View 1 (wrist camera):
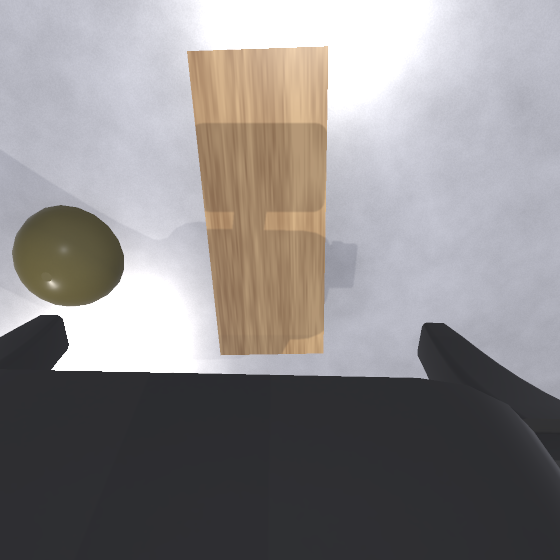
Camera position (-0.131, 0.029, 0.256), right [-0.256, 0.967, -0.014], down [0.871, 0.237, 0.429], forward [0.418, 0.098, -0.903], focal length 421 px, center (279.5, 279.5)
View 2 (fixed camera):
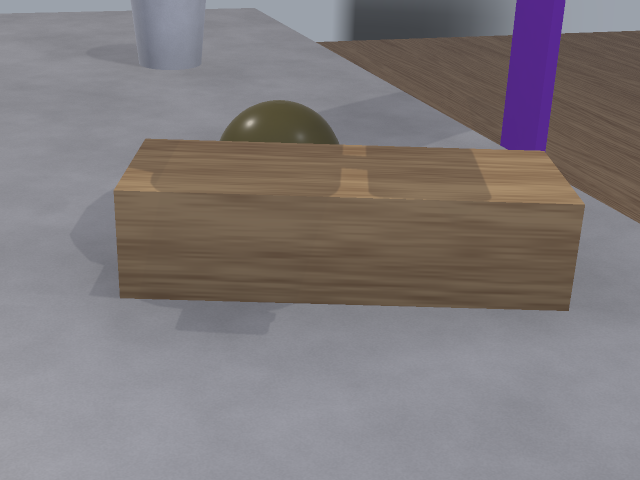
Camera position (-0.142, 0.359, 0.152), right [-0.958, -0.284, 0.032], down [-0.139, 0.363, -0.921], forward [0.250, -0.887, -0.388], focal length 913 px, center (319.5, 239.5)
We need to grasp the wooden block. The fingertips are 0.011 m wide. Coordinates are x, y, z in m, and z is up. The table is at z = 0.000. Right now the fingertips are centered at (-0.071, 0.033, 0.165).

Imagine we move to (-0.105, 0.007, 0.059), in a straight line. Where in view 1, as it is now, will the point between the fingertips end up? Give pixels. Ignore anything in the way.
(224, 128)

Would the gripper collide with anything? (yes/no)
no

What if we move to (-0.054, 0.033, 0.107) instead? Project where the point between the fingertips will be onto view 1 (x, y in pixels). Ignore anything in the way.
(246, 291)

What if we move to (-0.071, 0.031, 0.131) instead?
(245, 276)
